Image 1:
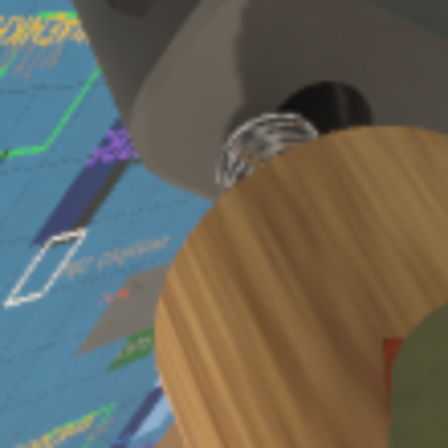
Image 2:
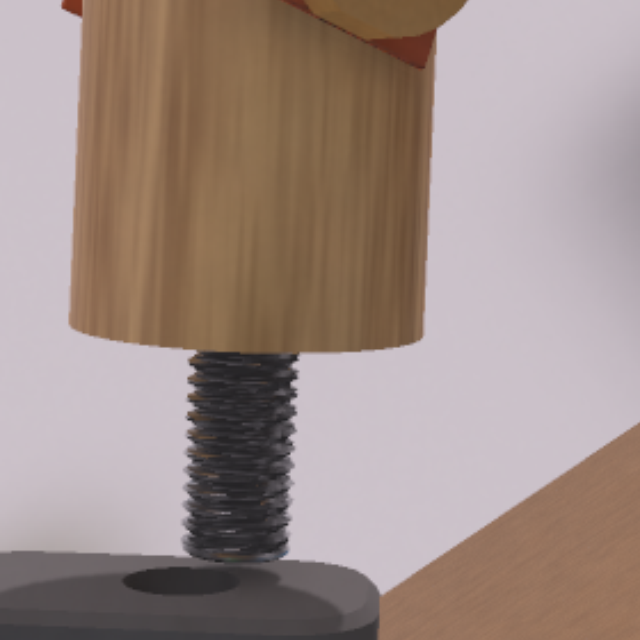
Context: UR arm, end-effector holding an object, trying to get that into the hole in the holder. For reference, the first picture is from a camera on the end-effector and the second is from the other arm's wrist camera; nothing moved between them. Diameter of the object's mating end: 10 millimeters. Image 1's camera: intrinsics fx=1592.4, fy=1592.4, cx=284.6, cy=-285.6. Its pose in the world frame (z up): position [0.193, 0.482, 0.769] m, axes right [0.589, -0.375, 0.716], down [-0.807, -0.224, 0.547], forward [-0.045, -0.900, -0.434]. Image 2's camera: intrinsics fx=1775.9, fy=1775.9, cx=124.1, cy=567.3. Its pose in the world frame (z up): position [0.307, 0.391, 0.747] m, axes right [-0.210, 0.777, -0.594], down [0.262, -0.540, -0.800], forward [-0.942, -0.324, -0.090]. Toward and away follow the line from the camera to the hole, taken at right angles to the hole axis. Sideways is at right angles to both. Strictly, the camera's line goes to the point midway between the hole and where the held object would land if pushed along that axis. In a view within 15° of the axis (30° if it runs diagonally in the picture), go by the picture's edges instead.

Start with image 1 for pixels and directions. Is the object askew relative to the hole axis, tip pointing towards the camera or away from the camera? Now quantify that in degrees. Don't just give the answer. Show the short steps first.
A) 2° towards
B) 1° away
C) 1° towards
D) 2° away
Tip at (268,158)
20 mm back along its center line: (347,301)
If it were straight, that would be at (350,308)
The difference has a component of 7.0 px towards the camera
At about 9.66 px/mm, that's 7.0 / 9.66 = 0.7 mm
Its rear end leans asin(0.7 / 20) = 2° that way, so its tip points away from the camera
So: D
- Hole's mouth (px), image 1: (318,131)
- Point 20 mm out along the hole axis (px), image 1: (406,273)
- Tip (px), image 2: (235,550)
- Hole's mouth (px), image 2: (181,581)
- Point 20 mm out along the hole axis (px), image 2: (183,354)
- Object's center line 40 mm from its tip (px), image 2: (255,87)
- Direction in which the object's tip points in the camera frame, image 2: [-0.03, 0.97, 0.26]
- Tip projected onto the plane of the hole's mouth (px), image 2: (234,573)
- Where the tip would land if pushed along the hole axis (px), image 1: (260,144)
